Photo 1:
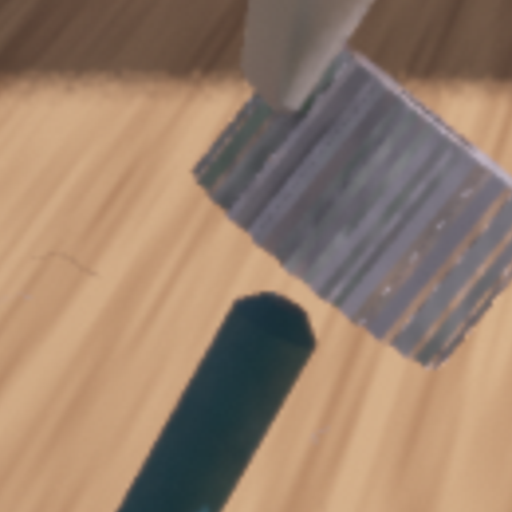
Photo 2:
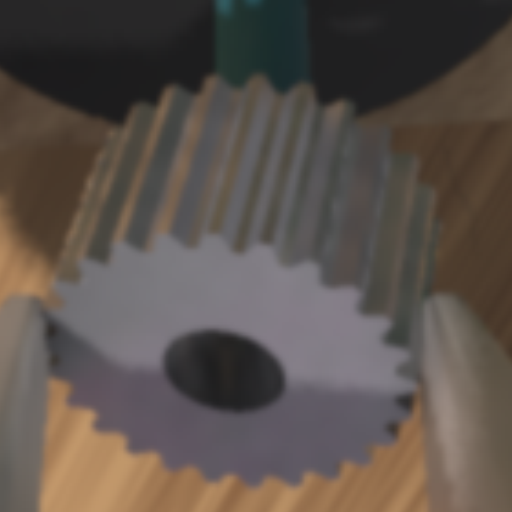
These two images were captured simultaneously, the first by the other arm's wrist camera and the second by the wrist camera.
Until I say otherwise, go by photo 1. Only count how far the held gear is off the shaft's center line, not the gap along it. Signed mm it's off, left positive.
-0.7 mm
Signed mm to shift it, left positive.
0.7 mm
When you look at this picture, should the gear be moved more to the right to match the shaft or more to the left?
left
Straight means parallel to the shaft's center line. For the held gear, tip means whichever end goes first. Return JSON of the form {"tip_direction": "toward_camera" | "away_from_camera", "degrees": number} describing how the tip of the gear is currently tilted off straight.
{"tip_direction": "toward_camera", "degrees": 5}
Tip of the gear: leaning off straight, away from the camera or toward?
Toward
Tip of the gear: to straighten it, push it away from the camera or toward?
Away
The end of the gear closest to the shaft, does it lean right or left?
It leans left.
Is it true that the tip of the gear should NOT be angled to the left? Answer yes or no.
yes
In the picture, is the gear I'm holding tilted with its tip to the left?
Yes
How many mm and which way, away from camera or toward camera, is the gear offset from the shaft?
1.1 mm toward the camera.
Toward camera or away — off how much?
1.1 mm toward the camera.
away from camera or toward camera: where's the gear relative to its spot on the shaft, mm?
toward camera, 1.1 mm
